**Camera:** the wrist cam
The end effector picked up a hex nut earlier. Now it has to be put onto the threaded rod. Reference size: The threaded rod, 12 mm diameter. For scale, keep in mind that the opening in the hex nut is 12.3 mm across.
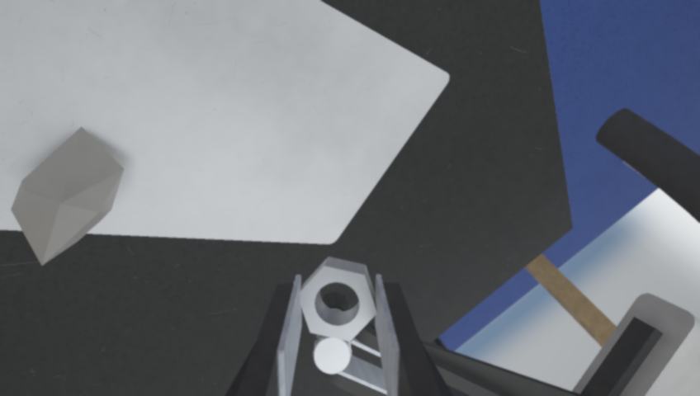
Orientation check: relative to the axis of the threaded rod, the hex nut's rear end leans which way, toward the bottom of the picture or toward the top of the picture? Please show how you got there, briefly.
Leading end at (340,291)
10 mm back along its center line: (337,303)
If it were straight, that would be at (340,298)
The difference has a component of 5.4 px toward the bottom of the picture
At about 3.71 px/mm, that's 5.4 / 3.71 = 1.5 mm
Its rear end leans asin(1.5 / 10) = 9° that way, so its leading end points toward the top of the picture
So: Down
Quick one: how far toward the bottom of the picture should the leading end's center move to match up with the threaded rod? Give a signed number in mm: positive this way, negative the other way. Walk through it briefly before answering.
Leading end at (340,291), threaded rod at (332,355)
Gap along the axis ≈ 5.8 mm
Pushed straight on, it lands at (340,288)
Its miss has a component of 67.3 px toward the top of the picture
Scale that way ≈ 3.28 px/mm
Offset = 67.3 / 3.28 = 20.5 mm
So: 20.5
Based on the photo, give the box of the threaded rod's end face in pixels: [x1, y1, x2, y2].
[313, 336, 350, 374]
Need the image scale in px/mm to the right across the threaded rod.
3.3
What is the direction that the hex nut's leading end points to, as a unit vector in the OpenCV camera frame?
[0.07, -0.11, 0.99]
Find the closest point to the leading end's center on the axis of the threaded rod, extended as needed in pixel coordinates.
(331,362)
